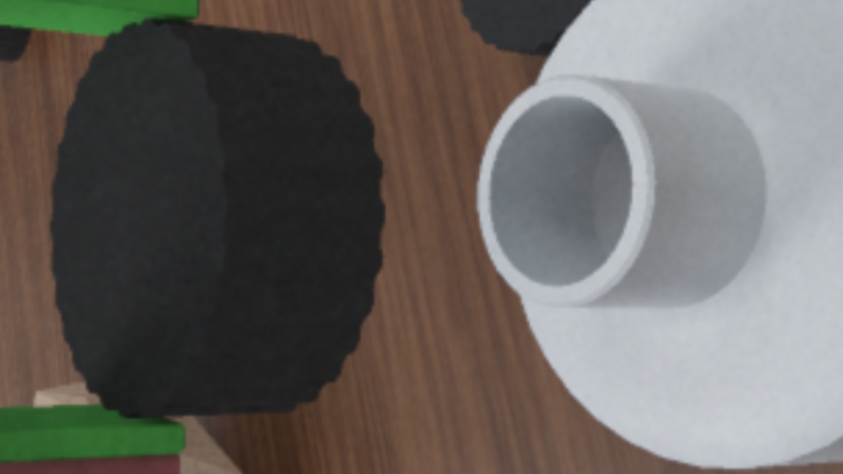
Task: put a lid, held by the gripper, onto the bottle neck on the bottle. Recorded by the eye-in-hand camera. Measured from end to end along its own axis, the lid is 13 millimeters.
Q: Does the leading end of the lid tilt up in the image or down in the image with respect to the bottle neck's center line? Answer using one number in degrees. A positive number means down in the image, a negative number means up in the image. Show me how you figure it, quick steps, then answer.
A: Leading end at (268, 223)
10 mm back along its center line: (164, 219)
If it were straight, that would be at (164, 219)
The difference has a component of 0.0 px down in the image
At about 12.3 px/mm, that's 0.0 / 12.3 = 0.0 mm
Its tail end leans asin(0.0 / 10) = 0° that way
=> 0
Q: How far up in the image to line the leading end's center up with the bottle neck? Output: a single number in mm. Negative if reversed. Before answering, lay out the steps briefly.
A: Leading end at (268, 223), bottle neck at (555, 190)
Gap along the axis ≈ 39.8 mm
Pushed straight on, it lands at (609, 237)
Its miss has a component of 43.9 px down in the image
Scale that way ≈ 9.84 px/mm
Offset = 43.9 / 9.84 = 4.5 mm
=> +4.5
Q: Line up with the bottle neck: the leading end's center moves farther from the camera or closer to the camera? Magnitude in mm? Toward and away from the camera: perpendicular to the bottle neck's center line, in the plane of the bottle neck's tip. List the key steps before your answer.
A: Leading end at (268, 223), bottle neck at (555, 190)
Gap along the axis ≈ 39.8 mm
Pushed straight on, it lands at (609, 237)
Its miss has a component of 56.5 px closer to the camera
Scale that way ≈ 7.54 px/mm
Offset = 56.5 / 7.54 = 7.5 mm
=> 7.5 mm farther
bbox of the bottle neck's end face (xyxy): [478, 78, 647, 303]
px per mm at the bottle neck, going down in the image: 9.6
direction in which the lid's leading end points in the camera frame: [0.90, 0.03, 0.44]
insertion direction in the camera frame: [0.90, 0.03, 0.44]
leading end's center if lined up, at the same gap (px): (226, 170)
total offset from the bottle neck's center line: 8.7 mm
